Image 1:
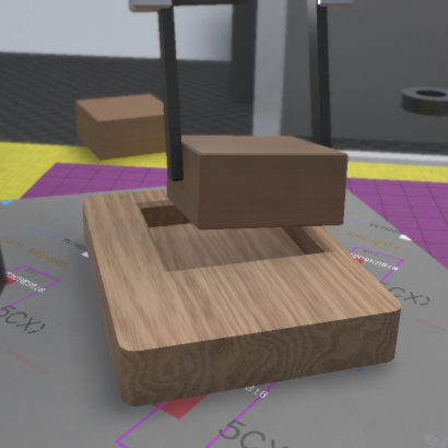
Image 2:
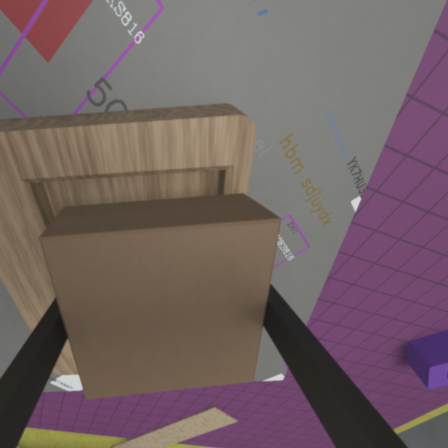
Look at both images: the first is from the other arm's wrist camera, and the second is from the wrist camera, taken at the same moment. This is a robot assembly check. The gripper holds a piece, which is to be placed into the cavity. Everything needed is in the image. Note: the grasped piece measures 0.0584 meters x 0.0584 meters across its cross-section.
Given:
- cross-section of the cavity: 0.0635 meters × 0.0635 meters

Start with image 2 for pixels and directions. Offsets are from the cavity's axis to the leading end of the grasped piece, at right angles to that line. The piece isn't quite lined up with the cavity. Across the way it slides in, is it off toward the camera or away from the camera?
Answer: away
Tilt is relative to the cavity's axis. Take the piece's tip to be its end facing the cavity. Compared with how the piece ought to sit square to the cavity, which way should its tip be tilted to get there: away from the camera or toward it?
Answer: Toward it
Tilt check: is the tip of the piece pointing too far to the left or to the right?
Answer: left
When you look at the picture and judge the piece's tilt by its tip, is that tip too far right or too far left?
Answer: The tip is too far left.
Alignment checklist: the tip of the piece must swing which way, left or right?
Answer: right
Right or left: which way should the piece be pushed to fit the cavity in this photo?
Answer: It should be pushed to the left.
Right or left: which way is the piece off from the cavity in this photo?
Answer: It's off to the right.
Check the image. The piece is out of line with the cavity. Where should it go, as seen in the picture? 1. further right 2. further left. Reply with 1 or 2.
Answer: 2
